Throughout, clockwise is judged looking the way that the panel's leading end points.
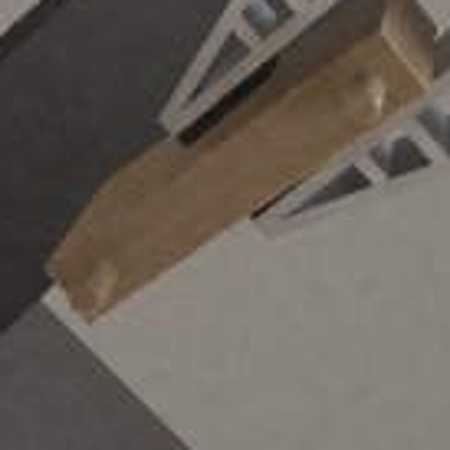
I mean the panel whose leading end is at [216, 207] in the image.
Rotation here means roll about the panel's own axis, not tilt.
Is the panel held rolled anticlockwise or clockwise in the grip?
anticlockwise

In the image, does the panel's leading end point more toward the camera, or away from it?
toward
